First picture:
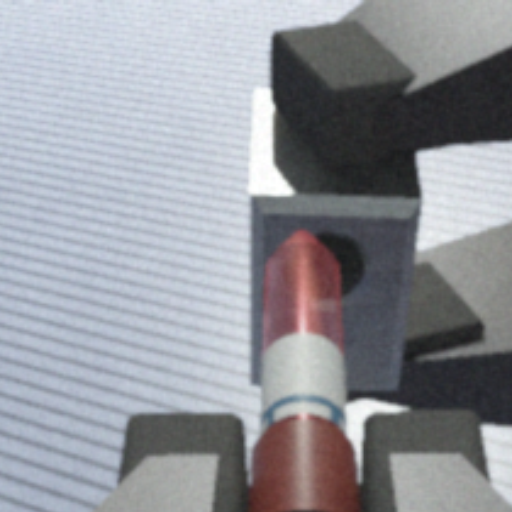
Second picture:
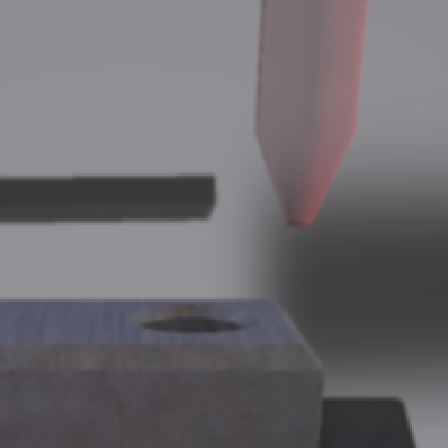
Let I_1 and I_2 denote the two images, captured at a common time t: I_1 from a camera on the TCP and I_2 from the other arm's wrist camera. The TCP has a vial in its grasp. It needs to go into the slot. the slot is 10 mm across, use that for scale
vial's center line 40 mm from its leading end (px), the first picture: (304, 463)
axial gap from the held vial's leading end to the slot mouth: 7.7 mm
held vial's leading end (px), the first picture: (302, 238)
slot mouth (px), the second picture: (193, 318)
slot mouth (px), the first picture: (328, 272)
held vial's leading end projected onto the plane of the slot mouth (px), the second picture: (291, 309)
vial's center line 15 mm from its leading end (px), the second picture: (311, 39)
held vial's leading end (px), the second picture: (297, 224)
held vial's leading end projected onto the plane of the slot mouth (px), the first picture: (301, 205)
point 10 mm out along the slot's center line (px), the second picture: (196, 202)
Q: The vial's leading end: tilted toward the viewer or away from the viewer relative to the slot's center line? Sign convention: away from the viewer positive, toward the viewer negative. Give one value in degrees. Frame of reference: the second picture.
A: 0
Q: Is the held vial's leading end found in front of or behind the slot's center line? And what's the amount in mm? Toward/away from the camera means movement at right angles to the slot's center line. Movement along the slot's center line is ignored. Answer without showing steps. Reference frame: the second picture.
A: behind, 5.0 mm
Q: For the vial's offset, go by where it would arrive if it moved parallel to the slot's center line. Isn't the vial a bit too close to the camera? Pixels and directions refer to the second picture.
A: No
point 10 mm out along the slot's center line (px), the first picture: (329, 317)
